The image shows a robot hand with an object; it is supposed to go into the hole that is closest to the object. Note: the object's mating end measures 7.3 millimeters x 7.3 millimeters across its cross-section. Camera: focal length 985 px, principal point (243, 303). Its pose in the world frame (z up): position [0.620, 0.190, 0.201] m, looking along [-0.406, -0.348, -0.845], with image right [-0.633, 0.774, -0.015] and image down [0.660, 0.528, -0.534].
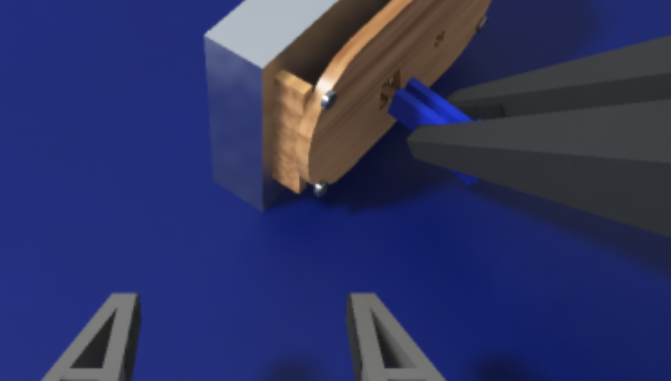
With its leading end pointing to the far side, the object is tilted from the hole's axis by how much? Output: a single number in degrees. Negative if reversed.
-4
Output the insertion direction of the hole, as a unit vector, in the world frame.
[0.00, -1.00, 0.00]
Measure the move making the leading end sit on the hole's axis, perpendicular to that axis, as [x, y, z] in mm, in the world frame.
[0.2, 0.0, 0.3]
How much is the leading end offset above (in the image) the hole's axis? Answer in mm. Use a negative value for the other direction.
-0.1
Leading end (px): (399, 94)
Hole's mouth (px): (390, 88)
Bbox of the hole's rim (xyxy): [378, 67, 402, 110]
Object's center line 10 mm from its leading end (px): (432, 118)
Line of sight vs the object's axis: 75 degrees
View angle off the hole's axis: 70 degrees
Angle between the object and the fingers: 42 degrees
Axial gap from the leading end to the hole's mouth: 2.7 mm
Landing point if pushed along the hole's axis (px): (390, 89)
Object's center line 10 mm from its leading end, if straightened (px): (435, 113)
